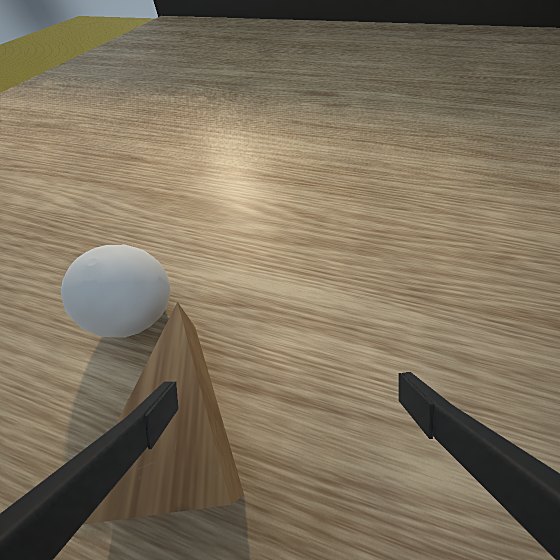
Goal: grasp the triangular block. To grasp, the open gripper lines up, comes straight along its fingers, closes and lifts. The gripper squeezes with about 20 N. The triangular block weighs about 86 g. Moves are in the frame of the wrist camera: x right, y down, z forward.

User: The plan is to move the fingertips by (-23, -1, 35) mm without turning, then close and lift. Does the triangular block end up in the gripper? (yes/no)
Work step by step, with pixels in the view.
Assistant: Open fingertips: (161, 366) and (330, 360)
Their height above the table: 33 mm
Way in: a finger hits the triangular block at (146, 389).
Answer: no
